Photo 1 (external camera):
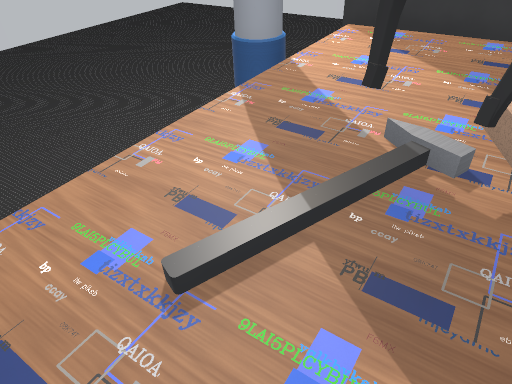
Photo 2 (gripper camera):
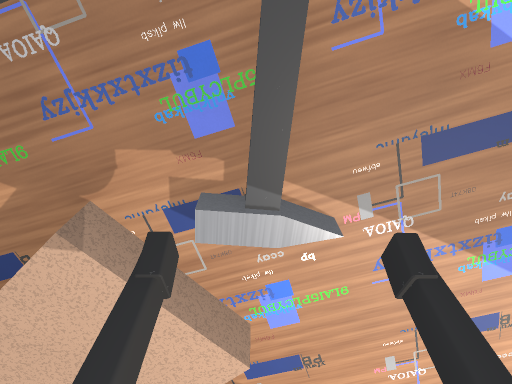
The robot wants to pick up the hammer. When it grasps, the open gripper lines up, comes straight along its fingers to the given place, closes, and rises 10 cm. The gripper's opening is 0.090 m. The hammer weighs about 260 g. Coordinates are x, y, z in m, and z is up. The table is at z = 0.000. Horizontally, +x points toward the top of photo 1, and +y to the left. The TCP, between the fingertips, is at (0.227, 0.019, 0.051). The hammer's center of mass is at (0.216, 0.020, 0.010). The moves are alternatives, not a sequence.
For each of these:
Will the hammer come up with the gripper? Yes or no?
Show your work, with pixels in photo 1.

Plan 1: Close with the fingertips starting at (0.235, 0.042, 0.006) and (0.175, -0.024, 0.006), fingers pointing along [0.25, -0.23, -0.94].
Open fingertips: (380, 148) and (489, 185)
Their height above the table: 0.006 m
Way in: clear.
The fingers overlap it by 0.013 m from their tips.
Width at the pads: 0.049 m
Once gripped, the pads press on it about 10° from head-on.
Weight: about 260 g
Center of mass: (414, 155)
The pads can hold that.
Answer: Yes

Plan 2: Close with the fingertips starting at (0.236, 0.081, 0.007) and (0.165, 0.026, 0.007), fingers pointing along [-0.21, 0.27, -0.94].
Open fingertips: (338, 148) and (428, 194)
Their height above the table: 0.007 m
Way in: clear.
The fingers overlap it by 0.012 m from their tips.
Width at the pads: 0.020 m
Once gripped, the pads press on it head-on.
Weight: about 260 g
Center of mass: (414, 155)
The pads can hold that.
Answer: Yes

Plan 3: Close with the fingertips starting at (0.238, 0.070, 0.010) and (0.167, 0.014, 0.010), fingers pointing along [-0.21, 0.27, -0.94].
Open fingertips: (350, 144) and (444, 188)
Their height above the table: 0.010 m
Way in: clear.
The fingers overlap it by 0.009 m from their tips.
Width at the pads: 0.019 m
Once gripped, the pads press on it head-on.
Weight: about 260 g
Center of mass: (414, 155)
The pads can hold that.
Answer: Yes

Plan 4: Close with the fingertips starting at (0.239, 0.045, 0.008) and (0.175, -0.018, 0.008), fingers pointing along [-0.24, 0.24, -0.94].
Open fingertips: (376, 145) and (481, 184)
Their height above the table: 0.008 m
Way in: clear.
The fingers overlap it by 0.017 m from their tips.
Width at the pads: 0.048 m
Once gripped, the pads press on it about 10° from head-on.
Weight: about 260 g
Center of mass: (414, 155)
The pads can hold that.
Answer: Yes
